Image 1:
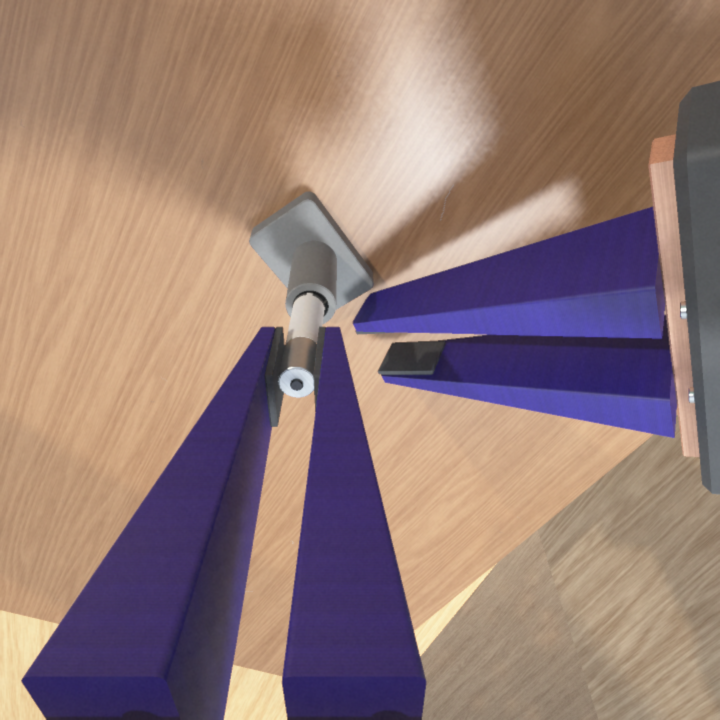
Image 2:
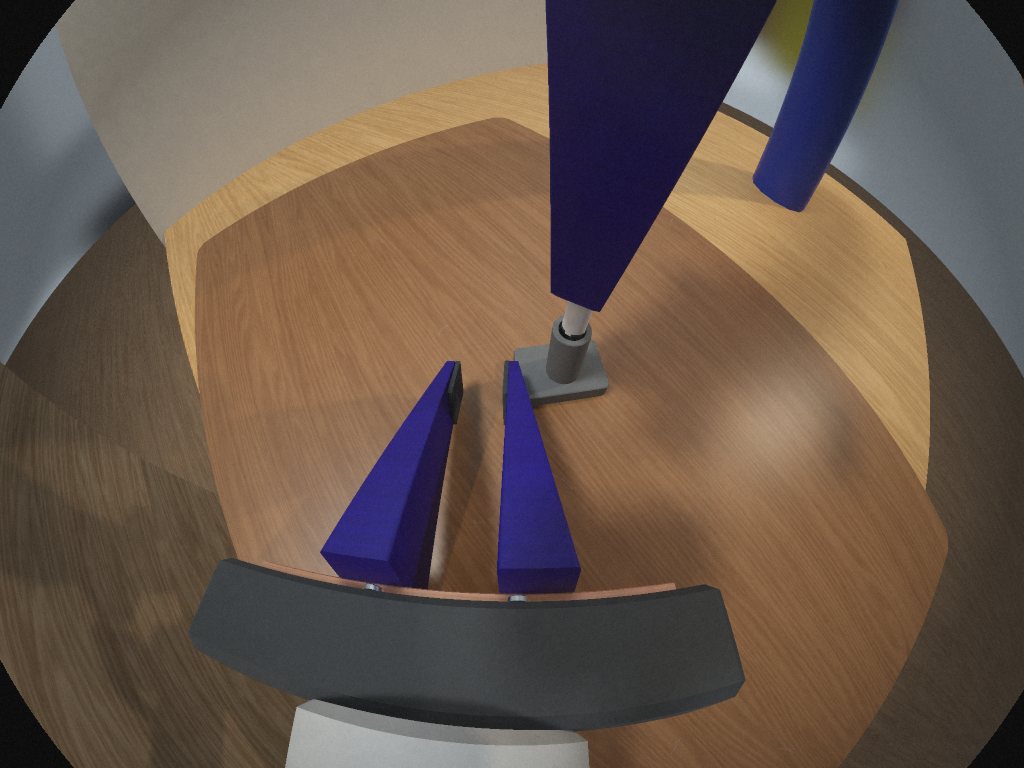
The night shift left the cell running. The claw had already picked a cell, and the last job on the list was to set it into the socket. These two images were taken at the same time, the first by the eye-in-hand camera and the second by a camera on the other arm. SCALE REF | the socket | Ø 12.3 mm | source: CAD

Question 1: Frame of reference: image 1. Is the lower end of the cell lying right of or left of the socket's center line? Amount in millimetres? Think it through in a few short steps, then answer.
Tip at (309, 306), socket at (310, 306)
Gap along the axis ≈ 0.4 mm
Pushed straight in, it lands at (309, 305)
Its miss has a component of 1.7 px left
Scale that way ≈ 2.96 px/mm
Offset = 1.7 / 2.96 = 0.6 mm
Answer: 0.6 mm left
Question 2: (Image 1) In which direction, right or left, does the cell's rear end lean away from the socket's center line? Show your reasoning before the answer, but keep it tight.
Tip at (309, 306)
30 mm back along its center line: (301, 355)
If it were straight, that would be at (304, 359)
The difference has a component of 3.0 px left
At about 3.39 px/mm, that's 3.0 / 3.39 = 0.9 mm
Its rear end leans asin(0.9 / 30) = 2° that way, so its tip points right
Answer: Left
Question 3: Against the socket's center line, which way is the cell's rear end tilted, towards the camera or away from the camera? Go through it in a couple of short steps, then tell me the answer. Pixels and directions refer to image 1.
If it were straight, the cell would be seen about 32° from end-on
It's seen about 29° from end-on
Its rear end leans 32 - 29 = 3° towards the camera, so its tip points away from the camera
Answer: Towards
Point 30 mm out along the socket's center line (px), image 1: (306, 359)
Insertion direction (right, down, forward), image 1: [-0.02, -0.61, 0.80]
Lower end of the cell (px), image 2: (573, 327)
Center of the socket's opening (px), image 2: (572, 329)
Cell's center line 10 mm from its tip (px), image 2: (578, 312)
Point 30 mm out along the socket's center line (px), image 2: (583, 279)
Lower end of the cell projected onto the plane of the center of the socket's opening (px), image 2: (573, 328)
